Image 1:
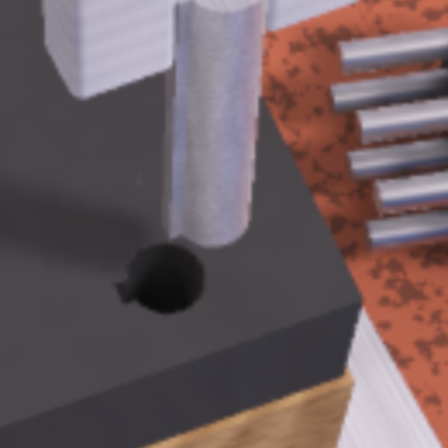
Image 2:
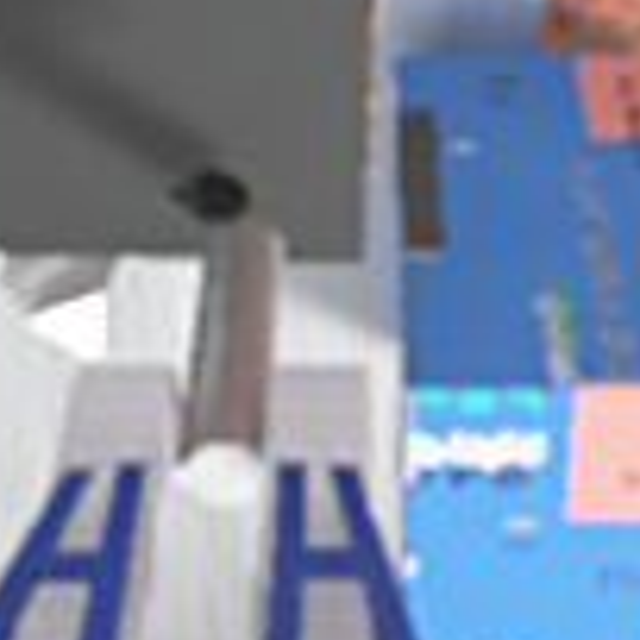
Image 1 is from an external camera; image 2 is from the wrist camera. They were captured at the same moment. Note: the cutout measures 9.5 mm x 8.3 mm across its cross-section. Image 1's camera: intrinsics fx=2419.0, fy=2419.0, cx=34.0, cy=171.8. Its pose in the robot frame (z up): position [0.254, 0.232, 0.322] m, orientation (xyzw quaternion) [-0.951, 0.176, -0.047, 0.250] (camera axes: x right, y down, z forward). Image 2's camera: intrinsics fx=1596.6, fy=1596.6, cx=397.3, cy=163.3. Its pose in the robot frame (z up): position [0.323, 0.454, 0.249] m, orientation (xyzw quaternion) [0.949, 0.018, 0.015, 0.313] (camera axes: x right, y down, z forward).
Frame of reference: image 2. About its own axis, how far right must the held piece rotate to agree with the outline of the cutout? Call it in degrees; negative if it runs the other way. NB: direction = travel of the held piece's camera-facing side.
1.7

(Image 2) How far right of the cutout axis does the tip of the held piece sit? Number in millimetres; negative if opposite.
5

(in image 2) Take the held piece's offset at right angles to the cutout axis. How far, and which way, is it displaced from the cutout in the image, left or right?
5 mm right

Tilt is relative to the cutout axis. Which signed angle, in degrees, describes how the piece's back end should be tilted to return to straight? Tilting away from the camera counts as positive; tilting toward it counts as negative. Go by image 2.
+5.1°

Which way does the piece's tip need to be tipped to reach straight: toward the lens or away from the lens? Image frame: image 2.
Toward the lens, by 5.1°.

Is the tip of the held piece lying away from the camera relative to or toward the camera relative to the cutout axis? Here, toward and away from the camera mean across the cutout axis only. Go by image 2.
Toward
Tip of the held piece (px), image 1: (211, 214)
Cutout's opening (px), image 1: (165, 277)
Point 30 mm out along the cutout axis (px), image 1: (181, 133)
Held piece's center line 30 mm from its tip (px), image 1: (222, 35)
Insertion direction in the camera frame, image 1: [0.00, 0.49, 0.87]
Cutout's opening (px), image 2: (215, 198)
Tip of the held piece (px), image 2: (250, 248)
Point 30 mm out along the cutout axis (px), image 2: (194, 371)
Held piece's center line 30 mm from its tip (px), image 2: (233, 417)
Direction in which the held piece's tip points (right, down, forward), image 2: [-0.02, -0.52, 0.85]
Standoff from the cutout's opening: 10 mm
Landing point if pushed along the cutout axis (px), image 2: (254, 196)
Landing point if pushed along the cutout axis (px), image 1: (205, 259)
